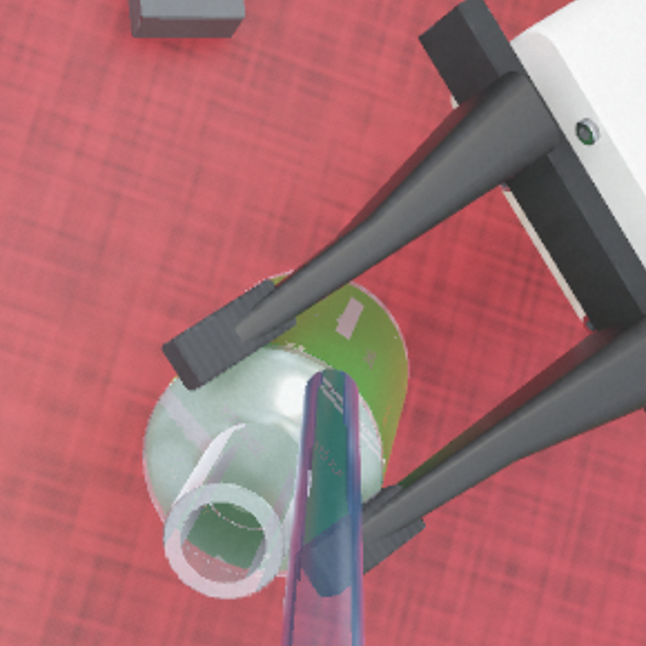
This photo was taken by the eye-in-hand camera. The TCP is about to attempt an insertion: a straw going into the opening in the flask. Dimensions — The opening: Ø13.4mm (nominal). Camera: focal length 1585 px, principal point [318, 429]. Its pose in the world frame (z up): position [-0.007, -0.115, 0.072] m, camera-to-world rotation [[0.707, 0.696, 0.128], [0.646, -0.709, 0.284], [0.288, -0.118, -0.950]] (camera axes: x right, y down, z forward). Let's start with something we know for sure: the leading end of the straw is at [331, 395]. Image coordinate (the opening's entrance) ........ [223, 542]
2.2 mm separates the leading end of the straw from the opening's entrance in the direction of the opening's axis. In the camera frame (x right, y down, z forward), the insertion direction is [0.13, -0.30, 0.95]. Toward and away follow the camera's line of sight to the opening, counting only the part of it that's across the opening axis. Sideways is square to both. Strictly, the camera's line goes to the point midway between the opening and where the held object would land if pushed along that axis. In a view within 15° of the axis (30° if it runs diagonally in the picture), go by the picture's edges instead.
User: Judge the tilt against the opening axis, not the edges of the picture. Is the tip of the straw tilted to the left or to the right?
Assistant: The tip is tilted to the left.

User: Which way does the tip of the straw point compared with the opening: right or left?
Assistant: Left

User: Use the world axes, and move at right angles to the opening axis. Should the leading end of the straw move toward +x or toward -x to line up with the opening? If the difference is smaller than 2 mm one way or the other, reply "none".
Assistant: +x

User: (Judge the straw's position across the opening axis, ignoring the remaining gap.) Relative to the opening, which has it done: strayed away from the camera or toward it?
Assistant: toward

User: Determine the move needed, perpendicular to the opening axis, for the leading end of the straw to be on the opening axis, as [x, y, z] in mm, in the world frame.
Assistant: [5.4, -24.4, -16.6]

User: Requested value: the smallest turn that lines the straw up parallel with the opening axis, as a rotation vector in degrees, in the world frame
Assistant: [4, -4, -3]

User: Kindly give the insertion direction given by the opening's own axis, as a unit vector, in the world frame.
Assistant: [0.00, 0.56, -0.83]
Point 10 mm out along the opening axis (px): [210, 567]
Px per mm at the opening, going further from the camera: 6.0
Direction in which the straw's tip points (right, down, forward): [0.02, -0.31, 0.95]
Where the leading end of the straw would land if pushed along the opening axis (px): [332, 391]
